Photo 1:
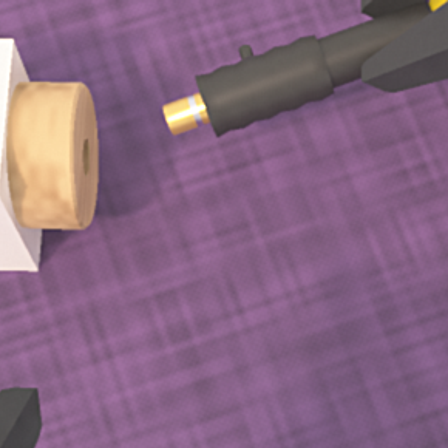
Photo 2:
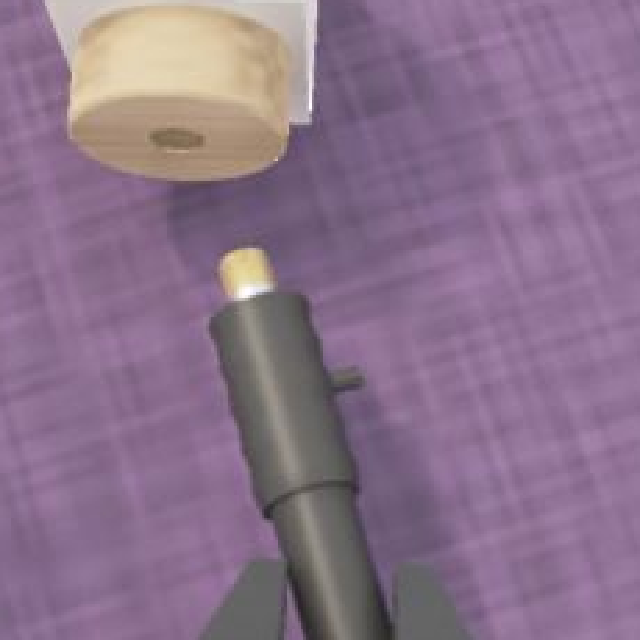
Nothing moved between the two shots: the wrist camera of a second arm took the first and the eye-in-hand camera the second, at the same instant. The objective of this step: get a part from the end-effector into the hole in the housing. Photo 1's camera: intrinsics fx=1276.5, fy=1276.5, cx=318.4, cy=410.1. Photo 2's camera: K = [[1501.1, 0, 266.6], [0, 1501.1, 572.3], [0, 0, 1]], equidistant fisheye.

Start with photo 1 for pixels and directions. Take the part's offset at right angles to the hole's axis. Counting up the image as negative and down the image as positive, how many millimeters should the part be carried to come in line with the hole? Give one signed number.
+5 mm
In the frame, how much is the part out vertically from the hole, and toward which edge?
5 mm, toward the top edge
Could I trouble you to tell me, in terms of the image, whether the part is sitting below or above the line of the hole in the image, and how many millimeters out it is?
Above, 5 mm
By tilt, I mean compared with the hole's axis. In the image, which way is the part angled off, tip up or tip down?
Tip down
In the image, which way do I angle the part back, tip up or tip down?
Tip up
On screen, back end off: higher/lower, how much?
Higher, 21°
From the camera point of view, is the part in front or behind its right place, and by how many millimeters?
Behind, 4 mm
